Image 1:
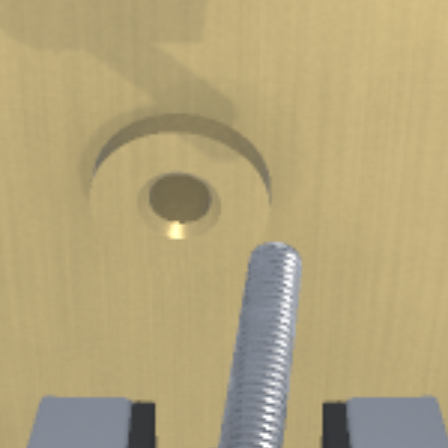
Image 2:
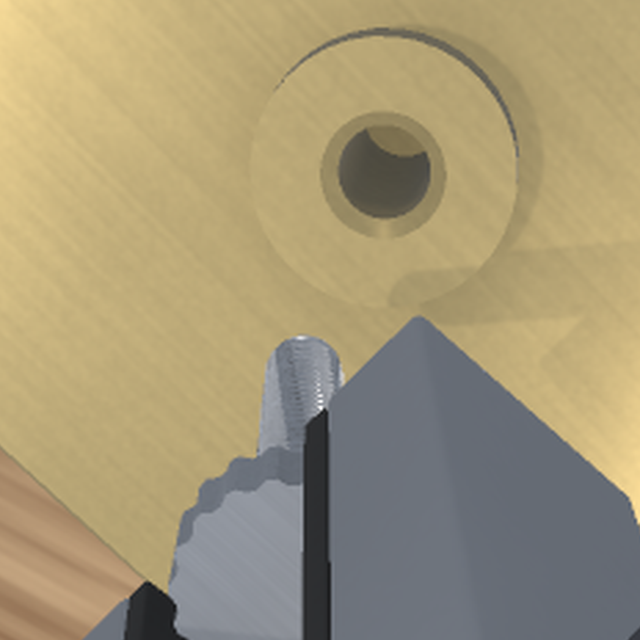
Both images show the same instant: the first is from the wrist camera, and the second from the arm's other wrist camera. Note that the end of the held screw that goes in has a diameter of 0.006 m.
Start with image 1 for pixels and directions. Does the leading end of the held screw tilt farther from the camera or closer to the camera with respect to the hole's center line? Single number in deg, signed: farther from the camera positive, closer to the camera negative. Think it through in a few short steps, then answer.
Leading end at [275, 262]
20 mm back along its center line: [259, 382]
If it were straight, that would be at [270, 393]
The difference has a component of 9.4 px closer to the camera
At about 7.08 px/mm, that's 9.4 / 7.08 = 1.3 mm
Its rear end leans asin(1.3 / 20) = 4° that way, so its leading end points farther from the camera
Answer: 4
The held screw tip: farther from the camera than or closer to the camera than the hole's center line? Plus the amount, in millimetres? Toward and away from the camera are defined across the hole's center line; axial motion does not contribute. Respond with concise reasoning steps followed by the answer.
Image 1: leading end at [275, 262], hole at [179, 205]
Image 2: leading end at [304, 371], hole at [383, 175]
Let g be the gap along the axis, d the offset away from image 1's camera, and s the offset to the right in image 1
s ≈ 11.4 mm
In image 1 it looks 4.8 mm out along the axis: 0.63 g + 0.78 d - 0.04 s = 4.8
In image 2 it looks -0.8 mm across the axis (right is positive): -0.88 d - 0.48 s = -0.8
Solving: g = 14.9 mm, d = -5.3 mm
Answer: 5.3 mm closer
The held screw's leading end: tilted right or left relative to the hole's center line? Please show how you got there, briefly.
Leading end at [275, 262]
20 mm back along its center line: [259, 382]
If it were straight, that would be at [270, 393]
The difference has a component of 12.7 px left
At about 10.25 px/mm, that's 12.7 / 10.25 = 1.2 mm
Its rear end leans asin(1.2 / 20) = 3° that way, so its leading end points right
Answer: right
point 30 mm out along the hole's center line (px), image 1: [157, 384]
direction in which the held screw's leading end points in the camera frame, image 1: [0.10, -0.40, 0.91]
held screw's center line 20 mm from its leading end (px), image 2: [298, 461]
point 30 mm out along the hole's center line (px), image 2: [349, 272]
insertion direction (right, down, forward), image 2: [0.08, -0.45, 0.89]
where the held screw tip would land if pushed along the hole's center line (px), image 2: [324, 316]
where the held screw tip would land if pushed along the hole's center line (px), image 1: [278, 178]
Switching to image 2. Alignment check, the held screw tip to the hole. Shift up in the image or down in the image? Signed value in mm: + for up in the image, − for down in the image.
11.6
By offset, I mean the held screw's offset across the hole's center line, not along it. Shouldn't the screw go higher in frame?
Yes
